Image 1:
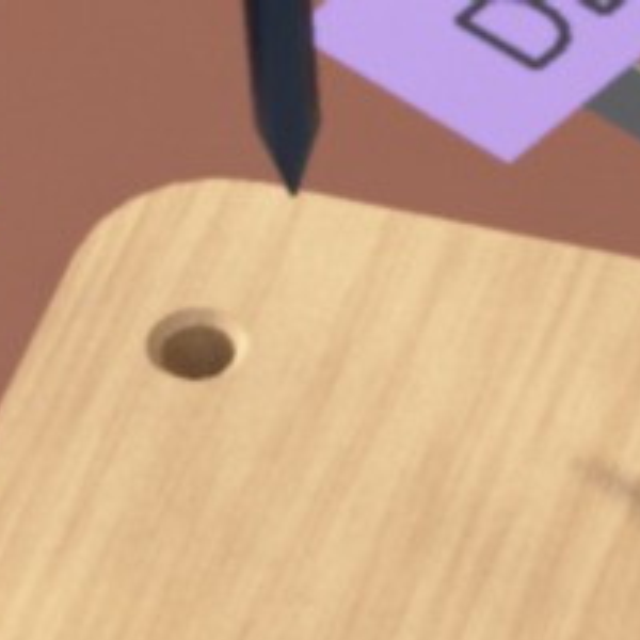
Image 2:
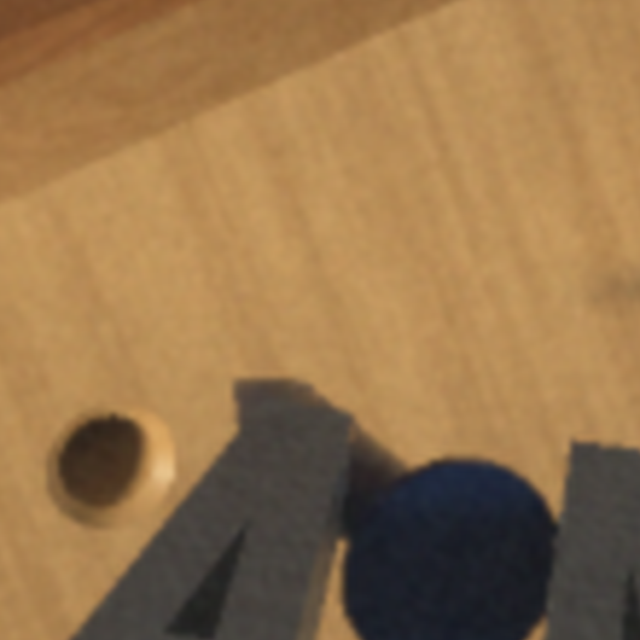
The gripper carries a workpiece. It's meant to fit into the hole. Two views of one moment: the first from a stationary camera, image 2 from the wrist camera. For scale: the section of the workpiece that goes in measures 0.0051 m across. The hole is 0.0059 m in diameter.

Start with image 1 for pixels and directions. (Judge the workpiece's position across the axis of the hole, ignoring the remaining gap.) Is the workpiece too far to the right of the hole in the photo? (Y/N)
Y
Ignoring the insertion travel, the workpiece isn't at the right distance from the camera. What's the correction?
Bring it closer to the camera.
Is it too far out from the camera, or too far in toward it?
Too far out from the camera, 2.6 mm.
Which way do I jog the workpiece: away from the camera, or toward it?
toward
